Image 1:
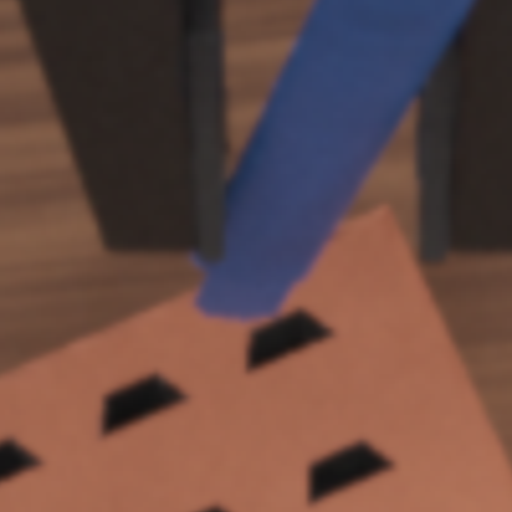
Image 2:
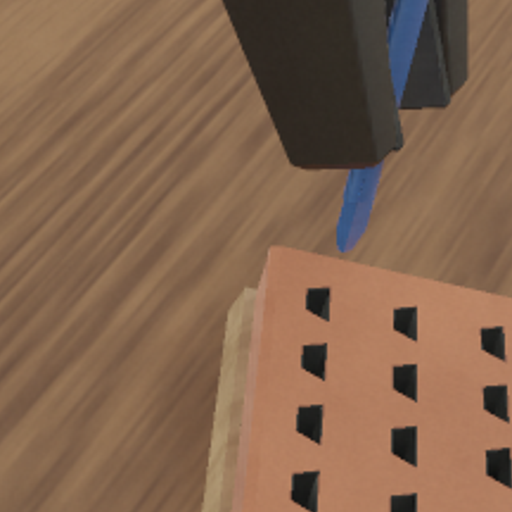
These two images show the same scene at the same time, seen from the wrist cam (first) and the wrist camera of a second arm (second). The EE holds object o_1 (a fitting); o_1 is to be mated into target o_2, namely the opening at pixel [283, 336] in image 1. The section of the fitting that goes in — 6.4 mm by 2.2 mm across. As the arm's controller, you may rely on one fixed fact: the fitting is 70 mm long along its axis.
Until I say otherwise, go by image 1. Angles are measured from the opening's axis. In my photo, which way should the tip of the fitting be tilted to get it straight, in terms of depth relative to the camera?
Away from the camera
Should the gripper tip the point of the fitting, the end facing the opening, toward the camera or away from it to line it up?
Away from it
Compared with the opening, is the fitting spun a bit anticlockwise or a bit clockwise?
clockwise
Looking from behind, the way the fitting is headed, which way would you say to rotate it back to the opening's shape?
Counterclockwise.
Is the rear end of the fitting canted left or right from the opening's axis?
Right
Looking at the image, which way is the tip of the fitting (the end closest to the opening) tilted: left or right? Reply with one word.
left
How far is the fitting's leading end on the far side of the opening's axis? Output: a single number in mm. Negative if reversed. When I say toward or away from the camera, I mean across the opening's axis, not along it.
-2.0
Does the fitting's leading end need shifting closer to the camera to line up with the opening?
No
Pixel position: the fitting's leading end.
[225, 312]
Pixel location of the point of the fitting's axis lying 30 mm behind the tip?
[352, 77]
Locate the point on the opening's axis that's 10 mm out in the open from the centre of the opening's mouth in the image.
[280, 290]
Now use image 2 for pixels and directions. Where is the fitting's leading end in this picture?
[344, 249]
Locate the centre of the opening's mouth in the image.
[317, 301]
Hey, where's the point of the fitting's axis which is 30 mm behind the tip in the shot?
[406, 19]
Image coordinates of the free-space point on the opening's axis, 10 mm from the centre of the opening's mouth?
[337, 241]
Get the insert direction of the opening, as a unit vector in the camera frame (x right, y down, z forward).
[-0.14, 0.77, 0.62]
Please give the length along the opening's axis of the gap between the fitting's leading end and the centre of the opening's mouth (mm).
12.0 mm
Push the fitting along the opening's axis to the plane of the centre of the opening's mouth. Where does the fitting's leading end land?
[320, 323]
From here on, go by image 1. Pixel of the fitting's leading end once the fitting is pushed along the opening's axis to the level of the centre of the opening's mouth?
[232, 366]
